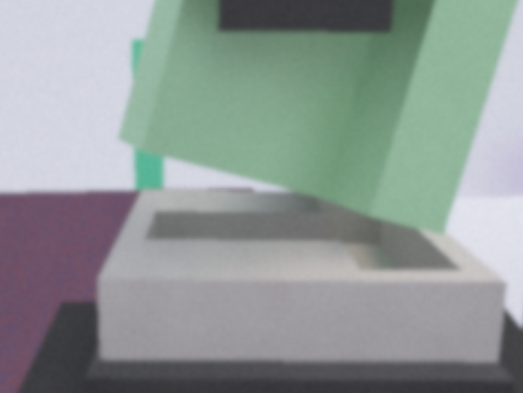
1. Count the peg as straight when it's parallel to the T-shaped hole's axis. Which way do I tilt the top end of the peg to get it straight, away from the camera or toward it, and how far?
Toward the camera, 9 degrees
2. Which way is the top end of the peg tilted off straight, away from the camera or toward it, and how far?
Away from the camera, 9 degrees
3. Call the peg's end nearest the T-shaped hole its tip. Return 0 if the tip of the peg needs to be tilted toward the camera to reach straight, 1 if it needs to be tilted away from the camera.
1
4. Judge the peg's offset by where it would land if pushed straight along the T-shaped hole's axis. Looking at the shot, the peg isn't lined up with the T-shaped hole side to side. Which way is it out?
Left
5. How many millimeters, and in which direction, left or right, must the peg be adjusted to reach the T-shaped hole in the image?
4.3 mm, right
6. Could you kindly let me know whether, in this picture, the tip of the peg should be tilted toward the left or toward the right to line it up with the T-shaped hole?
The tip should be tilted toward the right.
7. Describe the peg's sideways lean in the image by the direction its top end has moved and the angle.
Right, 15°
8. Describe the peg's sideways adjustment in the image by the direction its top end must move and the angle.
Left, 15°
